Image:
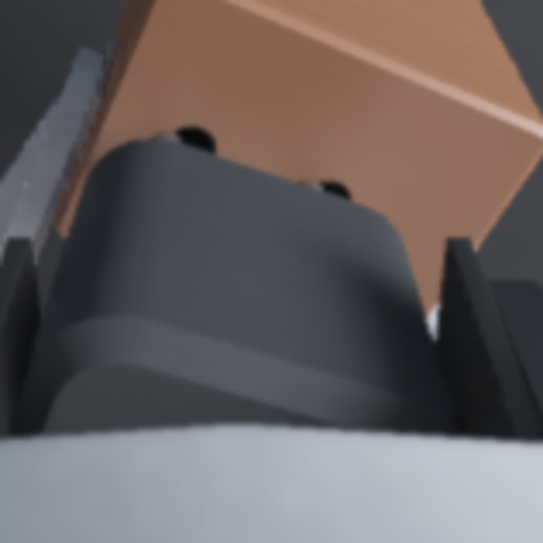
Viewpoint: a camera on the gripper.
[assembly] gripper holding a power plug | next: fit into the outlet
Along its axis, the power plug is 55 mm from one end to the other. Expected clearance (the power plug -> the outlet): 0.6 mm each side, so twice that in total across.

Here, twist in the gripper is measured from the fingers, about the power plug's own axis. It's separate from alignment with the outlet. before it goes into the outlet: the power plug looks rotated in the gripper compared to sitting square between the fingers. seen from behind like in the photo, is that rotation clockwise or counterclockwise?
clockwise
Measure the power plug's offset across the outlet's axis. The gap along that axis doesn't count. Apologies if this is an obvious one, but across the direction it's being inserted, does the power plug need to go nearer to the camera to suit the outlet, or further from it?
further
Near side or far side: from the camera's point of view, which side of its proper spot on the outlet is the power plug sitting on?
Near side
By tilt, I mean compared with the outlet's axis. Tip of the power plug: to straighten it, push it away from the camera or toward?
Toward
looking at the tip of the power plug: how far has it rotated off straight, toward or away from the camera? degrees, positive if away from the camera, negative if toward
+5°
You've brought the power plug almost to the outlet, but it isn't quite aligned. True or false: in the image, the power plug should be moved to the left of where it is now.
False
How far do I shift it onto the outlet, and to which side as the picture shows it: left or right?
3 mm to the right
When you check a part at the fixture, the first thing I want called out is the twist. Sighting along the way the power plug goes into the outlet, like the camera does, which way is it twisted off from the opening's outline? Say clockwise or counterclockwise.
counterclockwise
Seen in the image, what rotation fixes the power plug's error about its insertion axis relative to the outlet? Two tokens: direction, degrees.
clockwise 3
